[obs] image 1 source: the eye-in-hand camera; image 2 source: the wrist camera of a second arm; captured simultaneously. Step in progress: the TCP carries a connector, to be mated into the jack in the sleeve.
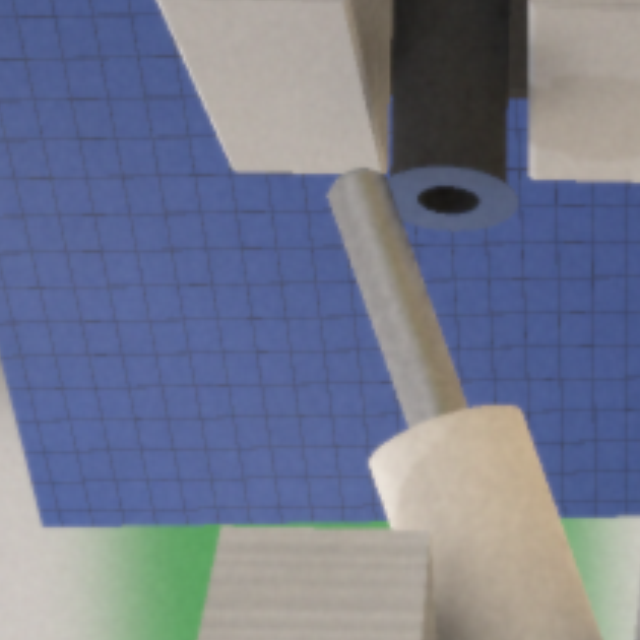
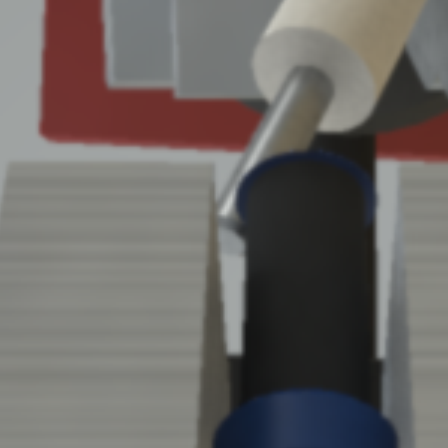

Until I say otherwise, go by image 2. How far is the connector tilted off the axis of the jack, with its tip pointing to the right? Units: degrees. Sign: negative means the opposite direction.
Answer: -20

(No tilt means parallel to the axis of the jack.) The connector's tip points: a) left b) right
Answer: a

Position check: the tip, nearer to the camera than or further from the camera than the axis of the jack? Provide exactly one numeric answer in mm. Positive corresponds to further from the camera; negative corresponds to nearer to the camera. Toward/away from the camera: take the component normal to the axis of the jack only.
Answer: 5.8

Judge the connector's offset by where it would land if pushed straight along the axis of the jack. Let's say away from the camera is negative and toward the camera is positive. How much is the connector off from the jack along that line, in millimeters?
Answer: -5.8 mm
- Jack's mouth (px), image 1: [448, 199]
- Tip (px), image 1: [354, 180]
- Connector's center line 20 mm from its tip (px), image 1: [456, 469]
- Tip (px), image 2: [226, 241]
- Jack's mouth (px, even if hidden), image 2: [306, 202]
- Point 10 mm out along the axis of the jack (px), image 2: [306, 100]
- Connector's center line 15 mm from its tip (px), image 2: [300, 105]
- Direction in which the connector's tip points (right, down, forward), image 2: [-0.34, 0.76, -0.56]
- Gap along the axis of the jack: 1.5 mm
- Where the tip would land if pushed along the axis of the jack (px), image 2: [225, 257]
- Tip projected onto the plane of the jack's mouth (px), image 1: [355, 158]
